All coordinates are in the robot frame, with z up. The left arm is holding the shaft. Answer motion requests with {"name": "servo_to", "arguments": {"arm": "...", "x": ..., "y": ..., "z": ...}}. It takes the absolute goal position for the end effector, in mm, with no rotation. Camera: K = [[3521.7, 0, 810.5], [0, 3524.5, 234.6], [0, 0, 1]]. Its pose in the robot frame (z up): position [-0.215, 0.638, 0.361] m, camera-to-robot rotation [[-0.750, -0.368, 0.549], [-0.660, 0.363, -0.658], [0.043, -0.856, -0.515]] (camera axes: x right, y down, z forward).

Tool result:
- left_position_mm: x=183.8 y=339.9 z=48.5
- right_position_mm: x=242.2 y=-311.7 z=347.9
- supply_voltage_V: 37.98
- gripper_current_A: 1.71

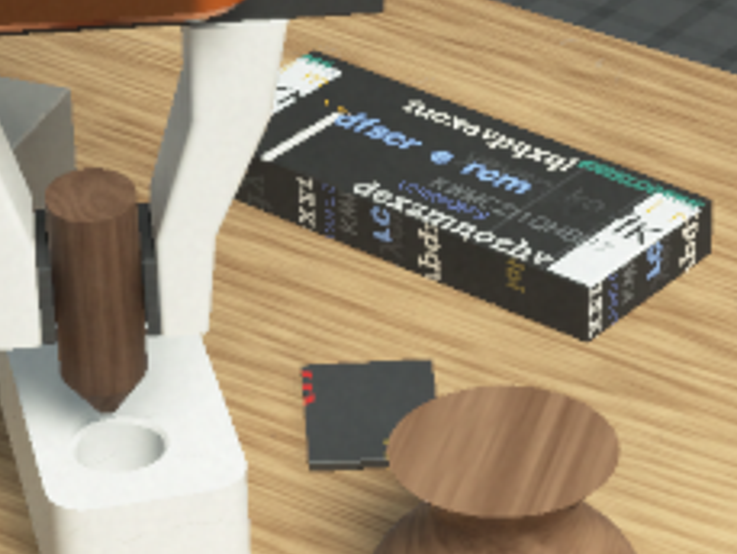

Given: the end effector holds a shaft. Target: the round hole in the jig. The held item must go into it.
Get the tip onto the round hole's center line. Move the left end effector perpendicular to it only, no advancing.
{"name": "servo_to", "arguments": {"arm": "left", "x": 178.4, "y": 341.8, "z": 48.5}}
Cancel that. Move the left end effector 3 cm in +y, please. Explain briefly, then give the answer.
Now at x=183.8 y=339.9 z=48.5
Move by x=0.0 y=30.0 z=0.0
x: 183.8 + 0.0 = 183.8
y: 339.9 + 30.0 = 369.9
z: 48.5 + 0.0 = 48.5
Answer: {"name": "servo_to", "arguments": {"arm": "left", "x": 183.8, "y": 369.9, "z": 48.5}}
